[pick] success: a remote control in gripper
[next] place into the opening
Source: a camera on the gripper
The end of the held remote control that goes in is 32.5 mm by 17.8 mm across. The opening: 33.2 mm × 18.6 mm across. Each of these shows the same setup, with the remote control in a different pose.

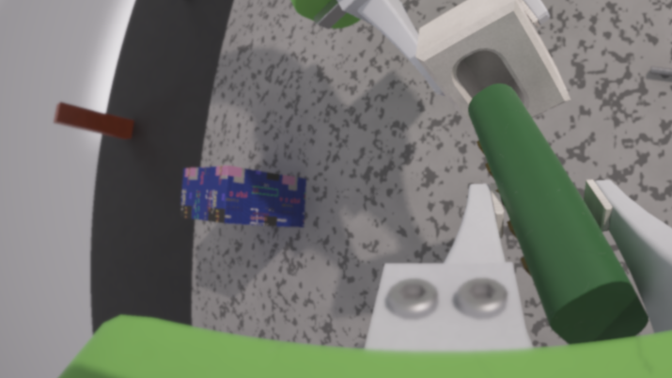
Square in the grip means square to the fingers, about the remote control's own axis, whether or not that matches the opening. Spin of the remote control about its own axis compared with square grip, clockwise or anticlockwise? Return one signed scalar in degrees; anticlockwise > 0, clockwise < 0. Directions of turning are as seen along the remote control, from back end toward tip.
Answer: 32
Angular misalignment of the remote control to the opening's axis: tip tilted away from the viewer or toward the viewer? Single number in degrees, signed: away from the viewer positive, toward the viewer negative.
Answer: 4

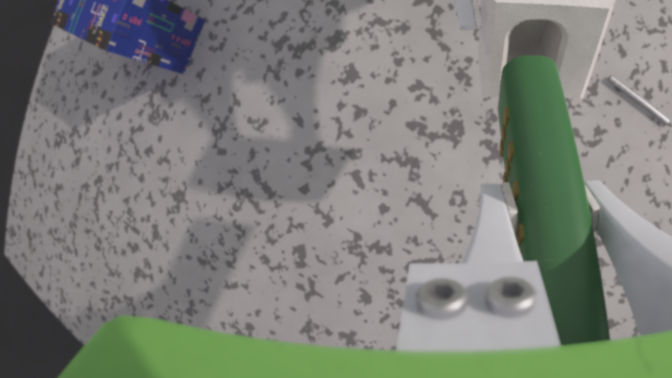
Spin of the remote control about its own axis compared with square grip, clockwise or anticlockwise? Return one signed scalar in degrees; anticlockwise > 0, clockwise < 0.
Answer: 0
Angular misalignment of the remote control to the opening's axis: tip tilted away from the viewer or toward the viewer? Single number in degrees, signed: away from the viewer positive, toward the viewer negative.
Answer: -2
